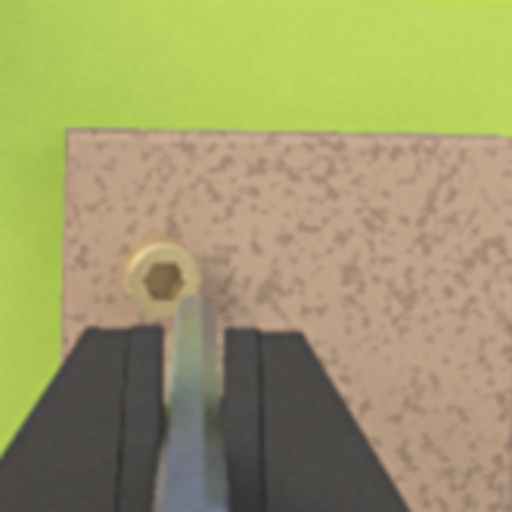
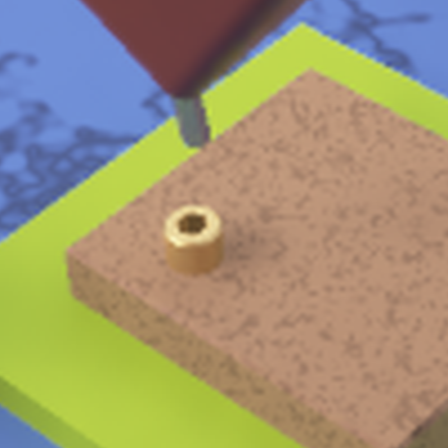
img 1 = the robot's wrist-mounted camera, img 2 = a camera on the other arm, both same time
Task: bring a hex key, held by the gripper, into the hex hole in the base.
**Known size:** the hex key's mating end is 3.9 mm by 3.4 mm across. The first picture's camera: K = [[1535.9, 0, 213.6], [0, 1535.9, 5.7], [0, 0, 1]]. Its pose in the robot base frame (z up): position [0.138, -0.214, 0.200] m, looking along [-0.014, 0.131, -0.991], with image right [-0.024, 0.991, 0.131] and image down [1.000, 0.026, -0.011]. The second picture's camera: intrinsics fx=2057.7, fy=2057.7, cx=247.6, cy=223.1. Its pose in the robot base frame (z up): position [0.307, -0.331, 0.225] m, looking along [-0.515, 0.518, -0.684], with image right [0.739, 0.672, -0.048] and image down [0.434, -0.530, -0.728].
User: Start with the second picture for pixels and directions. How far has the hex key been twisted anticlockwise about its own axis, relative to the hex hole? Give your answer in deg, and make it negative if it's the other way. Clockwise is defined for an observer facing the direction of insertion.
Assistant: 12
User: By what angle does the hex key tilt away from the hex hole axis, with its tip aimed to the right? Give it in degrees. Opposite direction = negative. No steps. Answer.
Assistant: 7
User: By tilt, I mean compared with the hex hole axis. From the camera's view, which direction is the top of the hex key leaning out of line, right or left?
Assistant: Left
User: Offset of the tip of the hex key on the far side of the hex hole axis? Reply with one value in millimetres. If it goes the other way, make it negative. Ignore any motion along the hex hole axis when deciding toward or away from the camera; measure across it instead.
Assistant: 1
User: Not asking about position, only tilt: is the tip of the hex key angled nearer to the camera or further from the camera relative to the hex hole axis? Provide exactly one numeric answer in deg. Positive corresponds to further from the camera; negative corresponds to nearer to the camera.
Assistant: 3
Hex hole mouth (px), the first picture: (164, 281)
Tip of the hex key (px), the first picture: (194, 312)
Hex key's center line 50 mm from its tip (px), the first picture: (192, 431)
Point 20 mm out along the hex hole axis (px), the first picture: (186, 318)
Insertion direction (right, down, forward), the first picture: [-0.13, 0.01, 0.99]
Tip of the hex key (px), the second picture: (197, 139)
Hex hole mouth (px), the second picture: (192, 224)
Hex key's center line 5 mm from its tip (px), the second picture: (189, 111)
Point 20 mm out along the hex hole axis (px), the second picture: (181, 105)
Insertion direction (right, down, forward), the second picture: [0.05, 0.73, 0.68]
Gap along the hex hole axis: 14 mm
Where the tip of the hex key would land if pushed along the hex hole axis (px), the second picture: (203, 219)
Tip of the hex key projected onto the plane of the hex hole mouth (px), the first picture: (178, 287)
